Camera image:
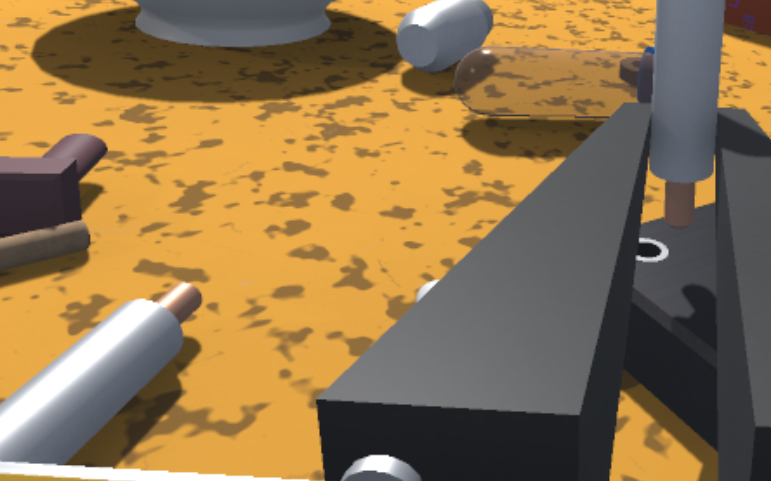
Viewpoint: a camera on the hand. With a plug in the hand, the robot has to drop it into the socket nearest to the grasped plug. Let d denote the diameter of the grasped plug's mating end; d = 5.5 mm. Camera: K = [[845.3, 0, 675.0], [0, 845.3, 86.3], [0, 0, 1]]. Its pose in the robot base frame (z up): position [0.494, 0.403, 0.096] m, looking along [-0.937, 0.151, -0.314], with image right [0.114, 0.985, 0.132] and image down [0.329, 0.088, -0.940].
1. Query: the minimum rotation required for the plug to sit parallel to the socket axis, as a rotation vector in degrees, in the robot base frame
[-5, 0, 0]
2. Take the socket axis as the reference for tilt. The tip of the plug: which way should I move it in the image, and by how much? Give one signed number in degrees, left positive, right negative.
5°
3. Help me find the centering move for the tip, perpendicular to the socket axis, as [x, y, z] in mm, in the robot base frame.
[-4.7, -4.6, 0.0]
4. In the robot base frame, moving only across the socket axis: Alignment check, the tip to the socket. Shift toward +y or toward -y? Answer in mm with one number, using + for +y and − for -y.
-4.6
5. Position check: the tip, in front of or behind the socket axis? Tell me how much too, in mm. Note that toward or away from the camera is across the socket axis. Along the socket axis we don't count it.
3.8 mm in front
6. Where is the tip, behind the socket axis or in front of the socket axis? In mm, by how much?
3.8 mm in front
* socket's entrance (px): (646, 249)
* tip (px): (678, 223)
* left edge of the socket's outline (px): (630, 247)
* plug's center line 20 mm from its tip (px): (684, 122)
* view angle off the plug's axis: 62 deg
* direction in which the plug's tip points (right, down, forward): [-0.05, 0.95, 0.32]
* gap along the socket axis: 8.5 mm
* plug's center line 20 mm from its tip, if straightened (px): (693, 123)
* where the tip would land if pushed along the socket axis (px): (672, 264)
